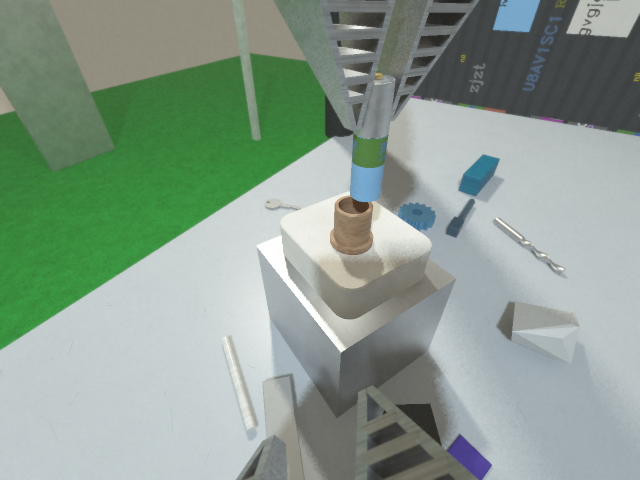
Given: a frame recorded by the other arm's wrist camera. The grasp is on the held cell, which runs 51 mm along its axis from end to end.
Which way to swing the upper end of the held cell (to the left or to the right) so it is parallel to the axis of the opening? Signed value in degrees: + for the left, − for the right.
0

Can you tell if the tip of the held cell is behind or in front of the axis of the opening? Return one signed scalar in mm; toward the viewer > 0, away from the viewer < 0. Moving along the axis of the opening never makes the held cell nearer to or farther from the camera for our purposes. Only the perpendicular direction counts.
+4.3

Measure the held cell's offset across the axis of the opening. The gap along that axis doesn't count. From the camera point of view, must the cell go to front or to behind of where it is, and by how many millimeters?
To behind, 4.3 mm

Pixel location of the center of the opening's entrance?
(353, 205)

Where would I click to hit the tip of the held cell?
(364, 194)

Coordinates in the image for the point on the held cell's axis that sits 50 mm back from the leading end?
(376, 78)

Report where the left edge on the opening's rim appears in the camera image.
(338, 204)

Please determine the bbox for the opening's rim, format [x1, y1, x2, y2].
[338, 196, 369, 214]

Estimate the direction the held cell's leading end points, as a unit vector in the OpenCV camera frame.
[0.01, 0.76, 0.65]

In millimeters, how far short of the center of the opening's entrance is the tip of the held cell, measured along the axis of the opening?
9.3 mm

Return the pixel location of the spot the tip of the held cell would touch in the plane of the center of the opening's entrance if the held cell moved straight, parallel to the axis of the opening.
(363, 210)

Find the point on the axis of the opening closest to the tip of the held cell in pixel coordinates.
(354, 188)

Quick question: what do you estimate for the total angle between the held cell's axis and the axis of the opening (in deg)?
0 degrees
